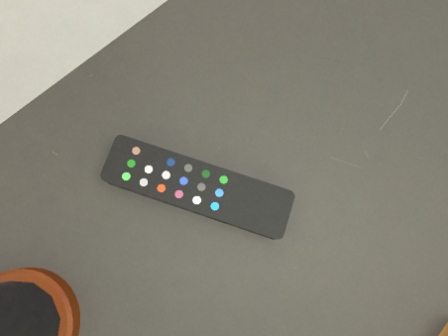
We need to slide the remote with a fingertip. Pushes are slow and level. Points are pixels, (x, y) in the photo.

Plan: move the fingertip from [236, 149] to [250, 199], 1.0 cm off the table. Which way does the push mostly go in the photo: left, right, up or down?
down

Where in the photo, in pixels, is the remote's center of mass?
[197, 187]

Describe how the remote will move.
It slides, and turns clockwise by about 20° (seen from above).
